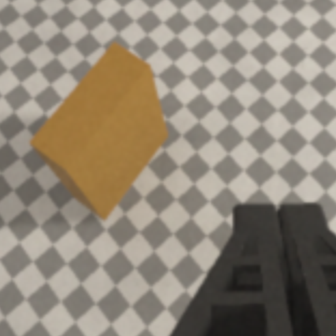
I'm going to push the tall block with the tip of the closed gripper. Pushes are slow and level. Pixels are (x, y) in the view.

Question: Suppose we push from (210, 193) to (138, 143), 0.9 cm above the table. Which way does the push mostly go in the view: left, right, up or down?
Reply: left

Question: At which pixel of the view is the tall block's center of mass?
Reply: (109, 138)

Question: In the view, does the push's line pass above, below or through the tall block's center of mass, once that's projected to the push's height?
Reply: Above it

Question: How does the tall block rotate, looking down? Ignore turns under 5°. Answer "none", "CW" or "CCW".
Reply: CCW
